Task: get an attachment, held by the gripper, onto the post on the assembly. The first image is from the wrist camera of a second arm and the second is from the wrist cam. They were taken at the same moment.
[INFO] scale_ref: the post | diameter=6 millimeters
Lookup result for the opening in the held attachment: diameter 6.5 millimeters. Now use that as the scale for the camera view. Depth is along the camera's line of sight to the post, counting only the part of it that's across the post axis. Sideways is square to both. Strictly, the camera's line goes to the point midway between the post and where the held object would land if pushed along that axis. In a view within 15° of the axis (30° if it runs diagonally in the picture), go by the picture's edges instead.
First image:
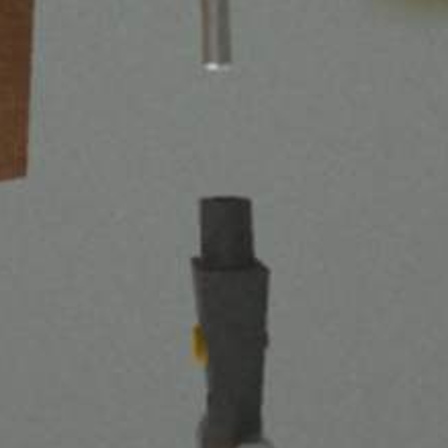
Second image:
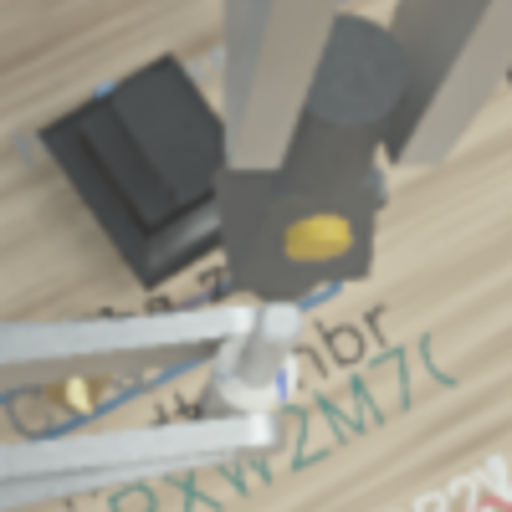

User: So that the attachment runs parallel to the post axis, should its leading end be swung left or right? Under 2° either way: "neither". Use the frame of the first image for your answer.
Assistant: neither
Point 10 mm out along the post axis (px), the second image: [292, 297]
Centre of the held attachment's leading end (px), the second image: [279, 261]
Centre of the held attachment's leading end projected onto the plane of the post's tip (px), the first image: [220, 68]
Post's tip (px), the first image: [217, 69]
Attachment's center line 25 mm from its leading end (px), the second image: [307, 183]

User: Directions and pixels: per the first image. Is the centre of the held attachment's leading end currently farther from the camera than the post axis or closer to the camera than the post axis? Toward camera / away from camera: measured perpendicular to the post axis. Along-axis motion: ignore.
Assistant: Closer

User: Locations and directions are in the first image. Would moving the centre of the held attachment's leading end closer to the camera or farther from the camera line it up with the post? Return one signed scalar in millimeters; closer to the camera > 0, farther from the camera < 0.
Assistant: -4
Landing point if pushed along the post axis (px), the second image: [252, 322]
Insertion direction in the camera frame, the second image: [-0.05, 0.30, 0.95]
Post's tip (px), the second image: [281, 319]
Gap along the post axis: 25 mm
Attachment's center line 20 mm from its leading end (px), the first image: [229, 310]
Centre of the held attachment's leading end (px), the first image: [225, 198]
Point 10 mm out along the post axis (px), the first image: [219, 118]
